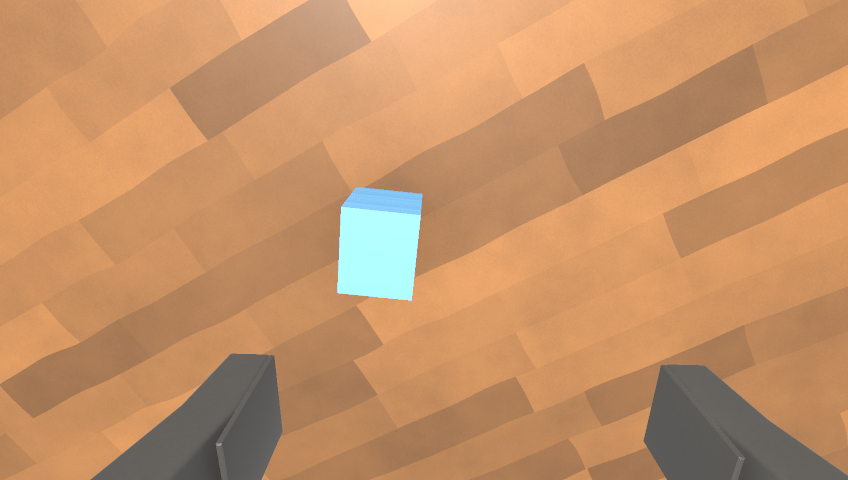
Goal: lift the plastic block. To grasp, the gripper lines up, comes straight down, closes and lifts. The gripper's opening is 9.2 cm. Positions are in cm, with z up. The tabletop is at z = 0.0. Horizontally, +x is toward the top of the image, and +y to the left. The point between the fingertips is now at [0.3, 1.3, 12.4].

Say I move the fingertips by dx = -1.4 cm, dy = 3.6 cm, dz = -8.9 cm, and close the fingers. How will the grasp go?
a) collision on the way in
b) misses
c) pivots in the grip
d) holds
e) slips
d

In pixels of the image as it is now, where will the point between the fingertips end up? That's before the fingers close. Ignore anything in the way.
[369, 291]

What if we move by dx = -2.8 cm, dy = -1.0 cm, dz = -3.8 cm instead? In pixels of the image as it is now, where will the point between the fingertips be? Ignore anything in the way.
[482, 392]

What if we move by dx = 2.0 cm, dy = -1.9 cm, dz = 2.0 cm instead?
[577, 382]

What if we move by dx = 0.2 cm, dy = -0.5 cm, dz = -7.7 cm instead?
[462, 270]
